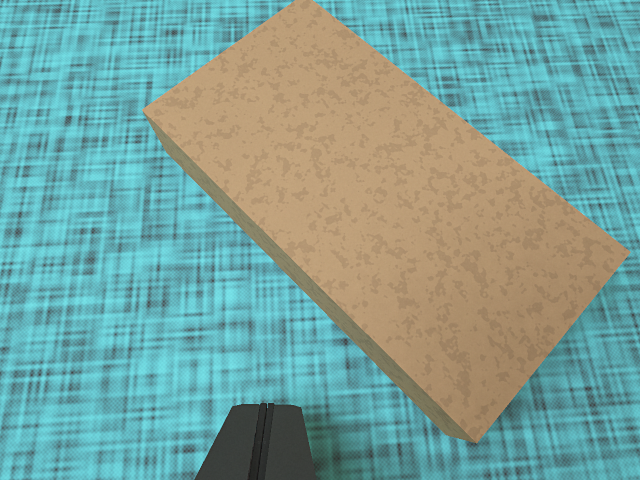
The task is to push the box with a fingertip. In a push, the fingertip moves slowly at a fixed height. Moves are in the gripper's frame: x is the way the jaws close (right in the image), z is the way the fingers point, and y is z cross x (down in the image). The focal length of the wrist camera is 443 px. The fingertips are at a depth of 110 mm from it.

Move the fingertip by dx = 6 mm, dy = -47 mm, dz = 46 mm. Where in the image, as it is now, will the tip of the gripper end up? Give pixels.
[300, 178]

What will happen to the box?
It slides, and turns clockwise by about 20° (seen from above).

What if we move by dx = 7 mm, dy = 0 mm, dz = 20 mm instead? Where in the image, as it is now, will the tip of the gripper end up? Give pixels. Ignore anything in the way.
[298, 360]

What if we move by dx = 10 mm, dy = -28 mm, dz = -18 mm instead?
[307, 378]
